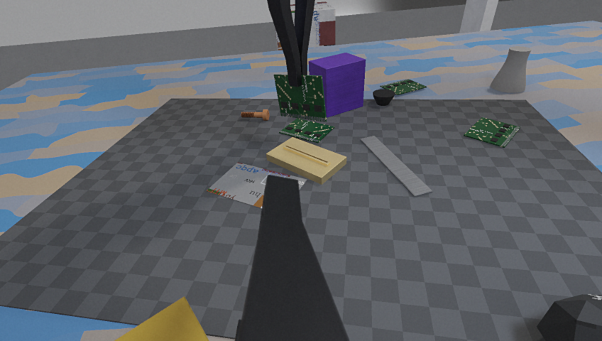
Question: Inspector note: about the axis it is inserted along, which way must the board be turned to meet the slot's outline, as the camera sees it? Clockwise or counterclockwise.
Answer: clockwise
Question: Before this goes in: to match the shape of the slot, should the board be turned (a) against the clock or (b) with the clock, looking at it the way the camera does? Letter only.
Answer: b
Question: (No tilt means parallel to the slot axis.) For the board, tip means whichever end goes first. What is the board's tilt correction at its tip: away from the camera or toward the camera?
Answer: The tip needs 6.0° away from the camera.
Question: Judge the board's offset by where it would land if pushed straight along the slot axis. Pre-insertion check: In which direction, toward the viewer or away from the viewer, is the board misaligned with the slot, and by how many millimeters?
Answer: Away from the viewer, 5 mm
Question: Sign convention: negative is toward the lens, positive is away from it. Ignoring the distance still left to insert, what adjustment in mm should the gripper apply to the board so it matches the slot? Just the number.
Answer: -5
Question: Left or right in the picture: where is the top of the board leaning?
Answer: Left
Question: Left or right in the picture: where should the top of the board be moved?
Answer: Right
